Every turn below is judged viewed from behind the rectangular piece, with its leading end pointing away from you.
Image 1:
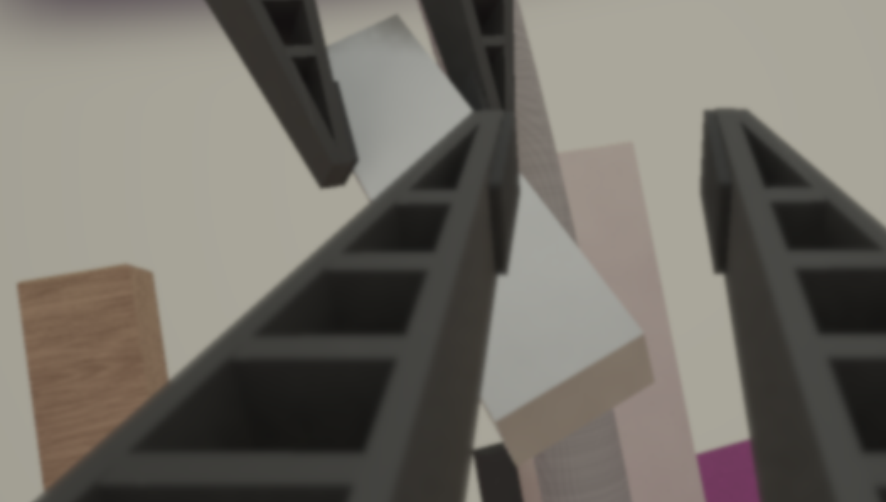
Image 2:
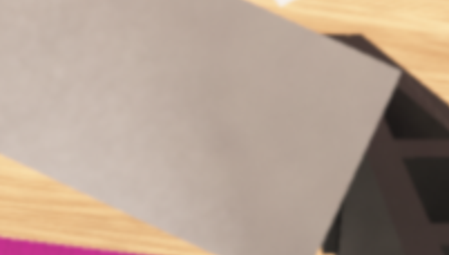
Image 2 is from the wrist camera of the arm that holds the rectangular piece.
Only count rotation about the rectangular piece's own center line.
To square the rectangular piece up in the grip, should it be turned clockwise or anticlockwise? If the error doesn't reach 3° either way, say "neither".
Anticlockwise

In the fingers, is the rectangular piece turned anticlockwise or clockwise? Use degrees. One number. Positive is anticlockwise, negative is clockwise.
-25
